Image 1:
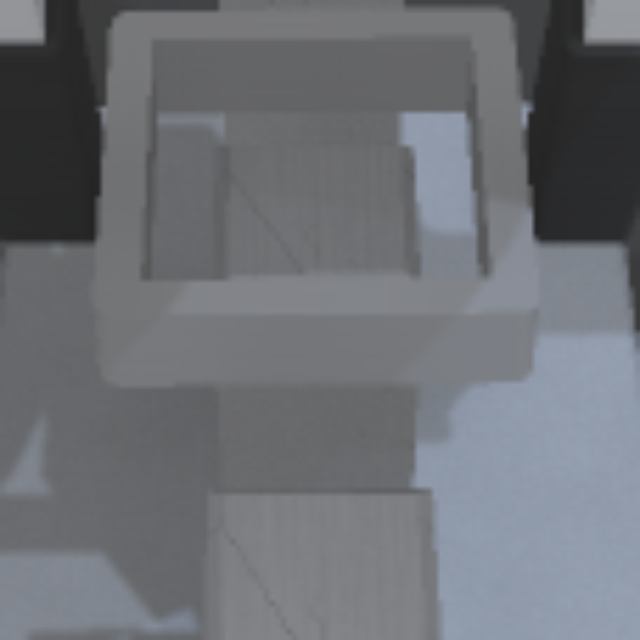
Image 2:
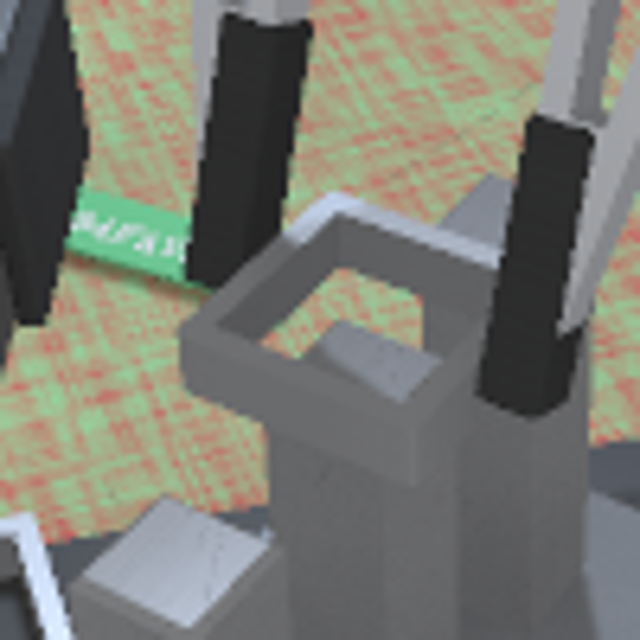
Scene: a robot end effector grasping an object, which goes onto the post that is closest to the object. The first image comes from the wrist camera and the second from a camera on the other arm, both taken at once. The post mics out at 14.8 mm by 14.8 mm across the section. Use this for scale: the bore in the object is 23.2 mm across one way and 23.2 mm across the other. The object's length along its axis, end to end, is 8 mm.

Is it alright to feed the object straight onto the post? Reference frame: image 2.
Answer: Yes. It's lined up and straight, so guide it straight on.
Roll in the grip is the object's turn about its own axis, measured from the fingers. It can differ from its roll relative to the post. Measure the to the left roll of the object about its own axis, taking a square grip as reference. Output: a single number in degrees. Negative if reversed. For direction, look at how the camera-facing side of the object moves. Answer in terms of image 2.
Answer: -1
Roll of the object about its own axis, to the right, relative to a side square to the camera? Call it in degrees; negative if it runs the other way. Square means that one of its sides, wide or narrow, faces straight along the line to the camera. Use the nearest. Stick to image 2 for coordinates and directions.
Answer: -34
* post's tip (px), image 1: (315, 208)
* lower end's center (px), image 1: (314, 226)
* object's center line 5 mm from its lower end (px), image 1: (314, 178)
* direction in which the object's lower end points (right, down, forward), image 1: [0.00, 0.67, 0.74]
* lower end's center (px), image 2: (371, 359)
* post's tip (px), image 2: (359, 371)
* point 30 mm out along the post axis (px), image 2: (351, 136)
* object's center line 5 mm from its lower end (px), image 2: (370, 321)
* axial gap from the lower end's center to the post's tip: 0.3 mm
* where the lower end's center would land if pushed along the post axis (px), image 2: (371, 361)
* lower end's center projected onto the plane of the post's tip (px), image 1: (314, 229)
